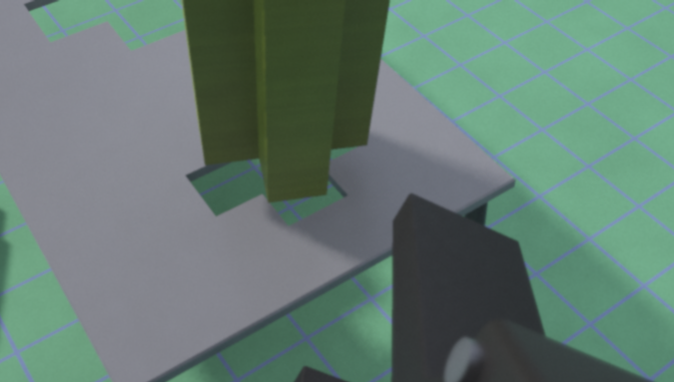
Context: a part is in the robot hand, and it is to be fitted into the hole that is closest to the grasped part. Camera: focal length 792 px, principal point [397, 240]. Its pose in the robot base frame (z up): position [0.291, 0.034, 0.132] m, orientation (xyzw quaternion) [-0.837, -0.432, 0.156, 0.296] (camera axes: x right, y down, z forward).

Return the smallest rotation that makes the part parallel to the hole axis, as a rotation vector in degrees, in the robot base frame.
[1, -11, 0]

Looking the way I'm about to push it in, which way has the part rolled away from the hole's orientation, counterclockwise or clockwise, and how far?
Clockwise, 21°.

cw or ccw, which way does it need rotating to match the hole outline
ccw

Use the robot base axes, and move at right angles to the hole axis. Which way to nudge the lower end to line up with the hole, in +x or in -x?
-x

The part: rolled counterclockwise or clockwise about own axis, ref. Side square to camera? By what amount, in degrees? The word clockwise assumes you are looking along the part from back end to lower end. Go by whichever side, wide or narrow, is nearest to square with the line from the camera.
counterclockwise, 10°

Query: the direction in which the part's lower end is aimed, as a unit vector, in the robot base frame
[-0.20, -0.02, -0.98]

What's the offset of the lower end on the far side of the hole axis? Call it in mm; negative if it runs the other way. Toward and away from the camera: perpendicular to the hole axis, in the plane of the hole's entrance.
-1.4

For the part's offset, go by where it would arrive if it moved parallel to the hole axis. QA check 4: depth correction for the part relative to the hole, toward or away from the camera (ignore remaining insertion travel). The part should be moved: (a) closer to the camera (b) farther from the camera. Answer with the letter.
b

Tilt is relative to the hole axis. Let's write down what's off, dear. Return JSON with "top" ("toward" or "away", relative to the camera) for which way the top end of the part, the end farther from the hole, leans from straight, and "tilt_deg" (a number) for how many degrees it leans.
{"top": "toward", "tilt_deg": 10}

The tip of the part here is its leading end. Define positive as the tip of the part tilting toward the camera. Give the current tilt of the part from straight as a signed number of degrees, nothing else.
-10

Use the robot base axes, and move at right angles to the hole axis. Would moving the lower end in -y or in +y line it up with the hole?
-y

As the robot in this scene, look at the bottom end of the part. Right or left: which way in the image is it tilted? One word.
left

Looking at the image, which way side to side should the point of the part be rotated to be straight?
Right

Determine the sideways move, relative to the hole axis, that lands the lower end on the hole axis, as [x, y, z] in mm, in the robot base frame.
[-2.3, -1.7, 0.0]
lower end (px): [282, 136]
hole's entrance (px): [275, 159]
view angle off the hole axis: 46°
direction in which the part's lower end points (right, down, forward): [-0.13, 0.50, 0.85]
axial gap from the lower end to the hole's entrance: 7.9 mm
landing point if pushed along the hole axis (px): [287, 162]
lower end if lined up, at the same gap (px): [270, 133]
